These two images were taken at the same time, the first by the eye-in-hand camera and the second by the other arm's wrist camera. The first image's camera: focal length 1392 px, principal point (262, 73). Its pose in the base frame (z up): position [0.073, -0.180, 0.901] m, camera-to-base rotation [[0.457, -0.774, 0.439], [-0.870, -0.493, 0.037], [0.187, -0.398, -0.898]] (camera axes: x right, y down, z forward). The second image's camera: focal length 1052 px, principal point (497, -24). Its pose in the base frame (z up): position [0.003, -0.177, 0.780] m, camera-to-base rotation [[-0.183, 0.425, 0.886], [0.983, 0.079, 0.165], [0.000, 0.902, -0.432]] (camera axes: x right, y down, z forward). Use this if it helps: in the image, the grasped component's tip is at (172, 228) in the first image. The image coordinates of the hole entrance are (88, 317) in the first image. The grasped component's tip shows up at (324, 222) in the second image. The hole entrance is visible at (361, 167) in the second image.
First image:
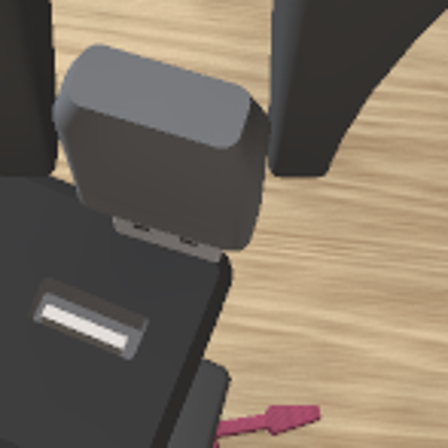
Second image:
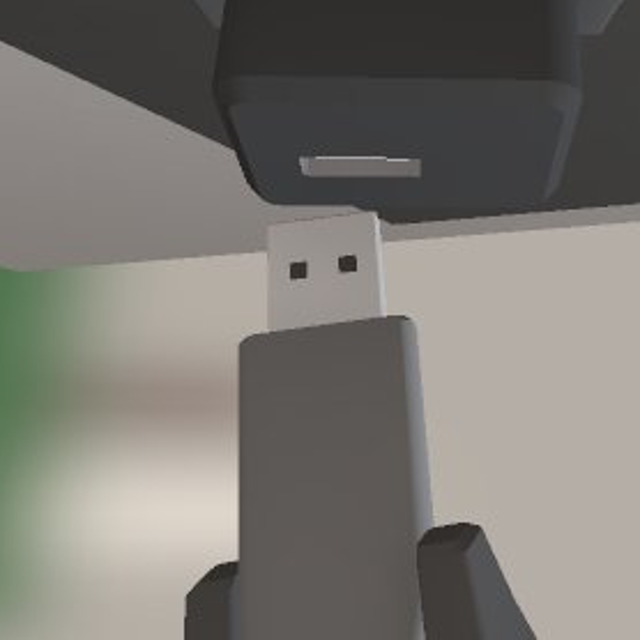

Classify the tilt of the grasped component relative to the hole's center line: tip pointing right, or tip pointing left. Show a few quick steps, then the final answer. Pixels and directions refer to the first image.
Tip at (172, 228)
30 mm back along its center line: (164, 146)
If it were straight, that would be at (200, 164)
The difference has a component of 35.4 px left
At about 11.04 px/mm, that's 35.4 / 11.04 = 3.2 mm
Its rear end leans asin(3.2 / 30) = 6° that way, so its tip points right
So: right

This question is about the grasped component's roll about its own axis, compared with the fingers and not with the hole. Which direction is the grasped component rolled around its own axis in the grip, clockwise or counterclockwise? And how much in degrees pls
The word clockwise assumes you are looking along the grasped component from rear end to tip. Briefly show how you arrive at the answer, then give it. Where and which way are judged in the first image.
Across its tip, its midline runs from (121, 212) to (224, 244)
Square in the fingers, that would run from (118, 228) to (227, 228)
So it's rolled about 17° clockwise
So: 17° clockwise

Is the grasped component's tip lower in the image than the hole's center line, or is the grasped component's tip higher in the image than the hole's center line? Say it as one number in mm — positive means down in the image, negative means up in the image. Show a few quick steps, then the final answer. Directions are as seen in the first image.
Tip at (172, 228), hole at (88, 317)
Gap along the axis ≈ 1.6 mm
Pushed straight in, it lands at (171, 231)
Its miss has a component of 88.2 px up in the image
Scale that way ≈ 9.04 px/mm
Offset = 88.2 / 9.04 = 9.8 mm
So: -9.8

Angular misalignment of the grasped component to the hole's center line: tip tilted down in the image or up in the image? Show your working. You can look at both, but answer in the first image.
Tip at (172, 228)
30 mm back along its center line: (164, 146)
If it were straight, that would be at (200, 164)
The difference has a component of 17.7 px up in the image
At about 10.74 px/mm, that's 17.7 / 10.74 = 1.6 mm
Its rear end leans asin(1.6 / 30) = 3° that way, so its tip points down in the image
So: down
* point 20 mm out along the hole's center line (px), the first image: (93, 290)
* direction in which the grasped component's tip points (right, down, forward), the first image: [-0.04, 0.35, 0.93]
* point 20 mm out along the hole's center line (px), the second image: (348, 369)
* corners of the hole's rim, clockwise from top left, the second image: (298, 157), (421, 158), (421, 176), (303, 175)
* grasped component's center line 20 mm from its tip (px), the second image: (332, 411)
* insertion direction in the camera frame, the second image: [-0.01, -0.84, 0.54]
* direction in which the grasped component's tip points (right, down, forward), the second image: [-0.13, -0.85, 0.52]
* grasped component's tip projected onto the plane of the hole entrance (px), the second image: (325, 208)
